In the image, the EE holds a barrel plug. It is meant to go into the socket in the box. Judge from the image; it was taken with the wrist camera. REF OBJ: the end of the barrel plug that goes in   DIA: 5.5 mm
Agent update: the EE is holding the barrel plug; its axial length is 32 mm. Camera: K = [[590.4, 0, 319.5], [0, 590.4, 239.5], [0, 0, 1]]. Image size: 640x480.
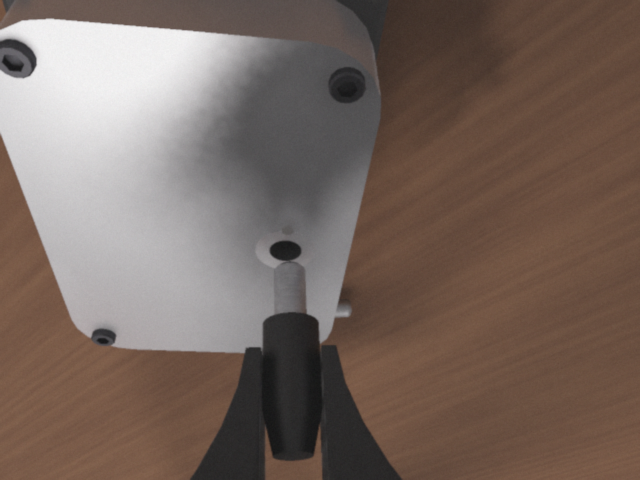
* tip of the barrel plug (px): (289, 266)
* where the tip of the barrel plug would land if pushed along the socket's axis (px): (289, 257)
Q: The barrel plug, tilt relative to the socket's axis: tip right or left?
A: left
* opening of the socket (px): (285, 250)
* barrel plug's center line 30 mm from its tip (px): (293, 441)
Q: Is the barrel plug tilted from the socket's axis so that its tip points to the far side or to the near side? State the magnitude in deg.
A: near side, 8°
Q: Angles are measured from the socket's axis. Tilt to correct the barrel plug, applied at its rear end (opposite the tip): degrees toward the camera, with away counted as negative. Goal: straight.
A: 8°
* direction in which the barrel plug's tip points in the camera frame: [-0.04, -0.85, 0.53]
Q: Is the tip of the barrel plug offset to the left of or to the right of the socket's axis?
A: right
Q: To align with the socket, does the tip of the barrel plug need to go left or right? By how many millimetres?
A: left, 0.8 mm
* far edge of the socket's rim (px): (285, 260)
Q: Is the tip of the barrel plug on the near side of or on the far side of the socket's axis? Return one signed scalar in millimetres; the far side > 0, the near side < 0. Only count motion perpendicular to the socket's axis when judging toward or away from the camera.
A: 1.8
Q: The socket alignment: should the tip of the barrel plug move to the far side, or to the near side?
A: near side
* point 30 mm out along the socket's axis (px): (282, 412)
